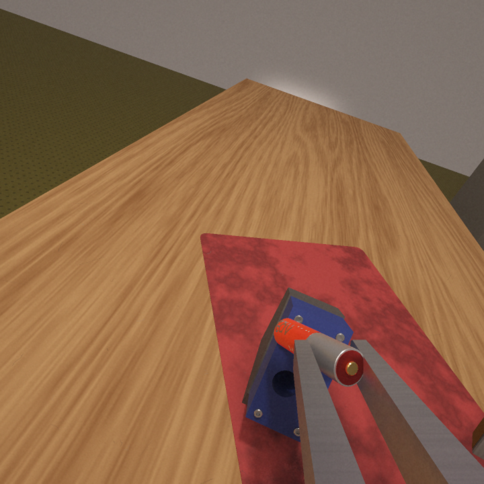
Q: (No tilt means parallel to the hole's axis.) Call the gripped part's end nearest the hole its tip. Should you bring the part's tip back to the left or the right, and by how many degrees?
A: The right, 26.4°
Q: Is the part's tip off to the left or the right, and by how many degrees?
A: The left, 26.4°
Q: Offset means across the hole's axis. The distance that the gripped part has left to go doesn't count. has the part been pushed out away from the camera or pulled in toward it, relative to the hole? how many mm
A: pulled in toward the camera, 31.7 mm
